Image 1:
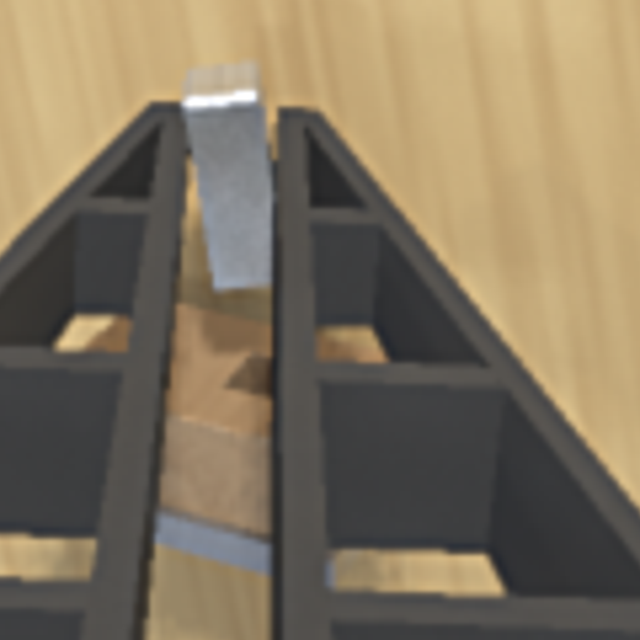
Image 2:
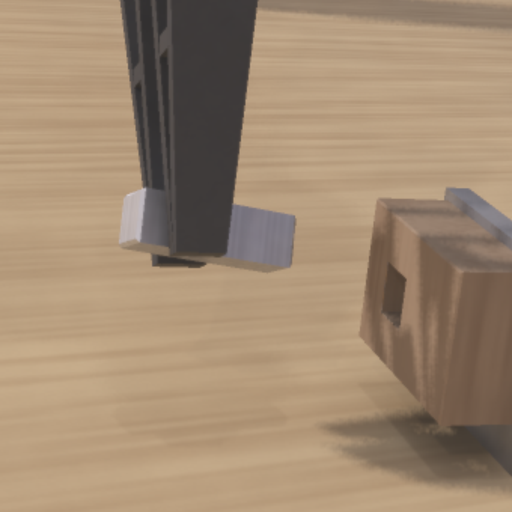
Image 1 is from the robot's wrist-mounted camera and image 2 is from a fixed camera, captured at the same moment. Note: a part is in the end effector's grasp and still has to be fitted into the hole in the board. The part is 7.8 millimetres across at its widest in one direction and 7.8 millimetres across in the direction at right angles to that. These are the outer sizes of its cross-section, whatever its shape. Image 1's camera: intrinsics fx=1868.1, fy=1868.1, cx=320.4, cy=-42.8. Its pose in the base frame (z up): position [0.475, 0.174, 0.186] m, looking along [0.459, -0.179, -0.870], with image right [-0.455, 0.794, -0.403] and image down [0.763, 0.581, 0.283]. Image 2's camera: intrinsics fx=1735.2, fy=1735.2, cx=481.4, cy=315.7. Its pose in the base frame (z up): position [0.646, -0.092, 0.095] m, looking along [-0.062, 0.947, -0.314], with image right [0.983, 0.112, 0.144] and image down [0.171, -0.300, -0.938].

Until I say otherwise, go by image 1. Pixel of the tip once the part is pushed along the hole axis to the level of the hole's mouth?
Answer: [251, 410]

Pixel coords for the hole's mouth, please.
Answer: [268, 376]

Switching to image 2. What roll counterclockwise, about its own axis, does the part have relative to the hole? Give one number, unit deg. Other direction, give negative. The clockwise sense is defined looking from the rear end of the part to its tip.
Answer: 25

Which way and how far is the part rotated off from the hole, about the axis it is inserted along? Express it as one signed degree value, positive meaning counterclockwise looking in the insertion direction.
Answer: +25°

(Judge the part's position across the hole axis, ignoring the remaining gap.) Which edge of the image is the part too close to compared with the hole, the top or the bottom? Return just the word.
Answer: top

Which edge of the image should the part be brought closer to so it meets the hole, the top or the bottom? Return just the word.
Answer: bottom

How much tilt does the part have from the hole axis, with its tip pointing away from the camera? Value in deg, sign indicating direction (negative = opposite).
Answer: 7

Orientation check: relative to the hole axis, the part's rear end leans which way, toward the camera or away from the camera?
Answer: toward

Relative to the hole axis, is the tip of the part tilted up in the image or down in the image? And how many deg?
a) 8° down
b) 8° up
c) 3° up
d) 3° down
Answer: a

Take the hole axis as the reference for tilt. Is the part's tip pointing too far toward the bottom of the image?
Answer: Yes

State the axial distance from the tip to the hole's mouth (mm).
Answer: 18 mm

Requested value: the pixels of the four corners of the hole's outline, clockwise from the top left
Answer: [387, 261], [406, 279], [399, 330], [381, 311]

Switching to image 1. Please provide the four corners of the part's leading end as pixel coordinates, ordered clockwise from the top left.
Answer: [221, 255], [281, 248], [282, 283], [220, 290]

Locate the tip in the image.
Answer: [251, 269]

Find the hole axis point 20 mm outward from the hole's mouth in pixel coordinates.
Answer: [268, 222]

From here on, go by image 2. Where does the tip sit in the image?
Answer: [284, 245]

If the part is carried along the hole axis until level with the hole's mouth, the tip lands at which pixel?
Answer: [396, 247]

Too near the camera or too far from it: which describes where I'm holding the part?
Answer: Too near the camera.

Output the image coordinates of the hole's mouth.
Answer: [393, 295]

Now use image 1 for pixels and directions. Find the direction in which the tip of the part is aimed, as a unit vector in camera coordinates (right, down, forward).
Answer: [0.12, 0.89, 0.43]

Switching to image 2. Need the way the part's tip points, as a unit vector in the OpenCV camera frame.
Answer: [0.85, 0.14, 0.51]

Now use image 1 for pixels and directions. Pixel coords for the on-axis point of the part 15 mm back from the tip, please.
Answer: [232, 153]

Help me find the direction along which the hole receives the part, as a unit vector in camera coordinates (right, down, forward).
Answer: [-0.01, 0.95, 0.31]

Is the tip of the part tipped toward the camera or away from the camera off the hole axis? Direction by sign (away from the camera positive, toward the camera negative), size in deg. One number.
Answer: 7

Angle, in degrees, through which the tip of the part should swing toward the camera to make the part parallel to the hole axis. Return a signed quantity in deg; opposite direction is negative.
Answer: 7
